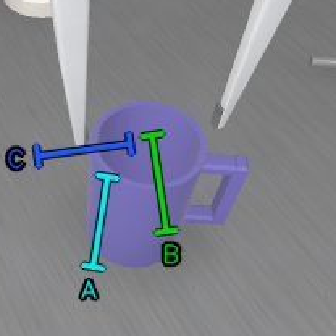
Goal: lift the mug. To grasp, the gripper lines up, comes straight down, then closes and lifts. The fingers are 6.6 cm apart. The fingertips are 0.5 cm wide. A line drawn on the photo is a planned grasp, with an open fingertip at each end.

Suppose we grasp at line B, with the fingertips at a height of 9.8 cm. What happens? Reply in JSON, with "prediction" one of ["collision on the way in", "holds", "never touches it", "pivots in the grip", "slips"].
{"prediction": "never touches it"}
